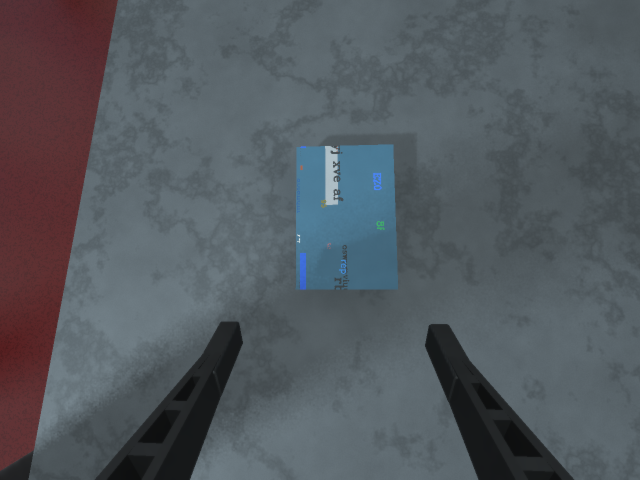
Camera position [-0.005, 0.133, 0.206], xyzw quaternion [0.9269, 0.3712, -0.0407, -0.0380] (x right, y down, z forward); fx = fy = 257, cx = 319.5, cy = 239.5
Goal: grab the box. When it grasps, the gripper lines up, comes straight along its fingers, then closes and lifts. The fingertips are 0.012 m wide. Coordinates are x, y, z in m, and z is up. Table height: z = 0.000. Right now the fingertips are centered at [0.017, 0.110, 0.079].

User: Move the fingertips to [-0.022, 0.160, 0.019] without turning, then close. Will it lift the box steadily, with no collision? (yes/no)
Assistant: yes

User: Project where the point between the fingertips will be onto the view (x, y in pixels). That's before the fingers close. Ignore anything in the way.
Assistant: [340, 222]

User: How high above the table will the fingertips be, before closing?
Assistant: 0.019 m

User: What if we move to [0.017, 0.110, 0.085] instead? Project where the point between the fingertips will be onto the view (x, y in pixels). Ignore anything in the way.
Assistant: [332, 337]

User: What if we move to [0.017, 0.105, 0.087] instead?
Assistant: [325, 346]

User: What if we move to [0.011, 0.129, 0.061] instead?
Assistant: [348, 290]

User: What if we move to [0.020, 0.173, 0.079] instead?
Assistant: [426, 242]
